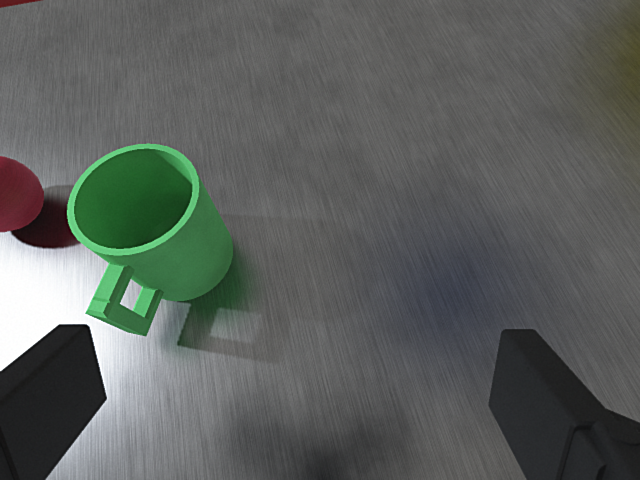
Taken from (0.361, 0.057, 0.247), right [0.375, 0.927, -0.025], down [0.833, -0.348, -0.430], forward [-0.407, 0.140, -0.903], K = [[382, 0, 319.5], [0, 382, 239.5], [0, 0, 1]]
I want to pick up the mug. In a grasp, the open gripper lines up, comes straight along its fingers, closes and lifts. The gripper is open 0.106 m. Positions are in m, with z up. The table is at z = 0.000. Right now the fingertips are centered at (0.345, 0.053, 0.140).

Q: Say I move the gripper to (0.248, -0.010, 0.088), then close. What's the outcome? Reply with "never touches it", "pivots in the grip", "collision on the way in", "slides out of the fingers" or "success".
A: never touches it
